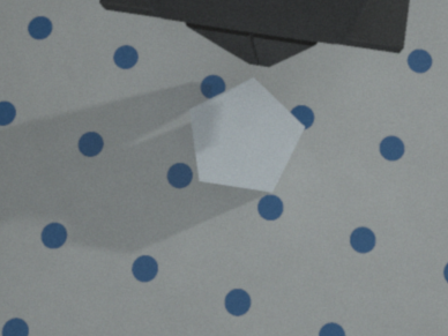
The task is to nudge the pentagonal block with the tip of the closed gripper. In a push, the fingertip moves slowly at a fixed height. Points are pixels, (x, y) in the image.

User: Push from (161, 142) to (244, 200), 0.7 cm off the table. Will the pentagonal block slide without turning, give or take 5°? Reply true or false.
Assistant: false
